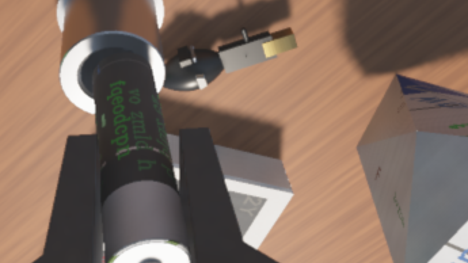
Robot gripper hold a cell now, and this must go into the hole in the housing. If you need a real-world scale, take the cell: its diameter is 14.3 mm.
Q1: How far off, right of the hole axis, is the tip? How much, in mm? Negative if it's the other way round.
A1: +2
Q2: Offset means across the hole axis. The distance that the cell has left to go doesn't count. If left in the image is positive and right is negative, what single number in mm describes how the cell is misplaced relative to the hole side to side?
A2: -2 mm
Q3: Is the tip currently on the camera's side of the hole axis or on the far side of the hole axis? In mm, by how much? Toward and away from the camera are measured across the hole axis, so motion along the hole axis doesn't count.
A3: 0 mm
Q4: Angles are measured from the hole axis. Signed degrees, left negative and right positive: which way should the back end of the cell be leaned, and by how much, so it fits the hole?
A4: -3.0°
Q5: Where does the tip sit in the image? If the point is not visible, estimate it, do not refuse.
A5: (123, 76)
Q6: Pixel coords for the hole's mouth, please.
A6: (112, 76)
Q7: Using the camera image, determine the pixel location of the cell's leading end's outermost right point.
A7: (153, 73)
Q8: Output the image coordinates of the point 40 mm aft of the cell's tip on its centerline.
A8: (142, 218)
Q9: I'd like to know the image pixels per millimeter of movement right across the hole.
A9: 4.3
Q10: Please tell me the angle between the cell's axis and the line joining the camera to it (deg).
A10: 38.4°
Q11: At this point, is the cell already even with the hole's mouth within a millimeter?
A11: Yes
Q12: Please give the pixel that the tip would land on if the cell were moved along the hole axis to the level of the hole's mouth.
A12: (123, 74)
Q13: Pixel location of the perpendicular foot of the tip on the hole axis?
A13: (112, 77)
